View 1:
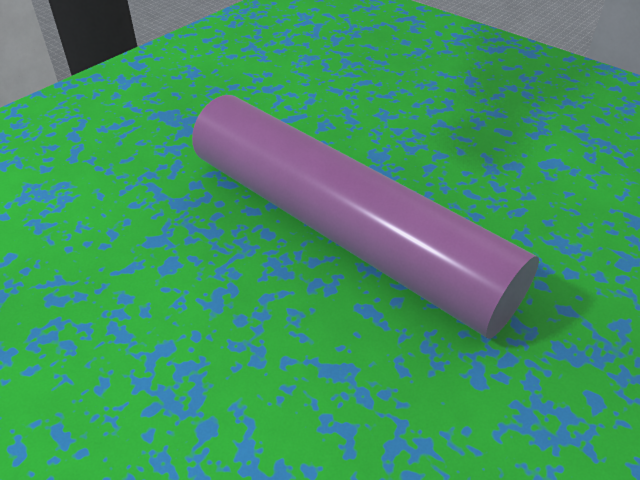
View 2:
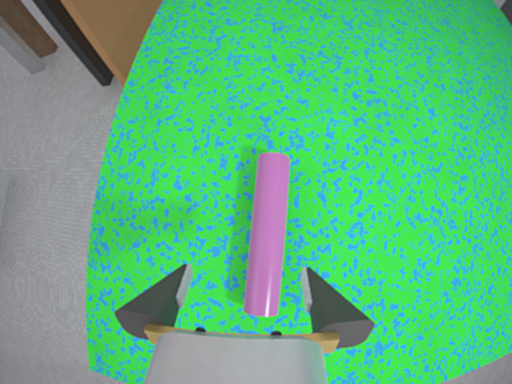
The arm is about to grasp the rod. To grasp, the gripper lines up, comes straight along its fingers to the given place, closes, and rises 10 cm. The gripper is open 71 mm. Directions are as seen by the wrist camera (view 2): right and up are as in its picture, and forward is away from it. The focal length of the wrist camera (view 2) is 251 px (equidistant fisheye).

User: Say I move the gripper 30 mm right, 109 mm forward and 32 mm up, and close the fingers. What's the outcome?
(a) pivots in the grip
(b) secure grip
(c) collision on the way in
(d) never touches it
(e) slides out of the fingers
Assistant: b

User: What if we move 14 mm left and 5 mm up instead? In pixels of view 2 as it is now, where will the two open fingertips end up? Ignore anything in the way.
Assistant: [171, 260] and [279, 264]

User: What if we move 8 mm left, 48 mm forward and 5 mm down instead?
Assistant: [197, 257] and [281, 259]
